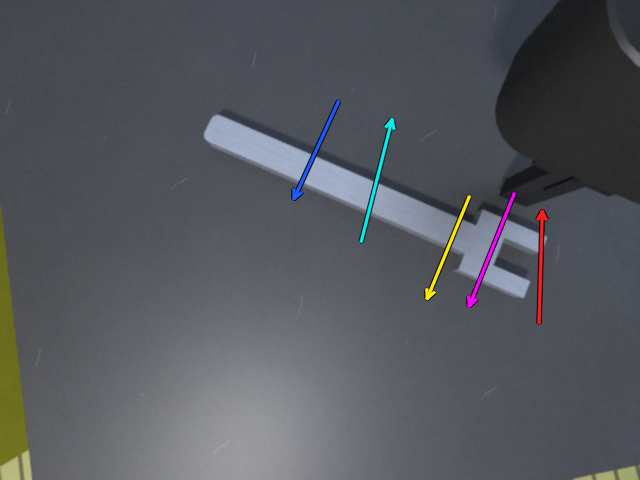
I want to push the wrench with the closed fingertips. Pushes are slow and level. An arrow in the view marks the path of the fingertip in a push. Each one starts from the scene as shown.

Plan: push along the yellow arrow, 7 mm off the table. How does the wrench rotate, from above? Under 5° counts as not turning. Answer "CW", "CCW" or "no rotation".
CW

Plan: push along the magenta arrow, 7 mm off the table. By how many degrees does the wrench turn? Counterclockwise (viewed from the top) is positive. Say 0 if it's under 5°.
-27
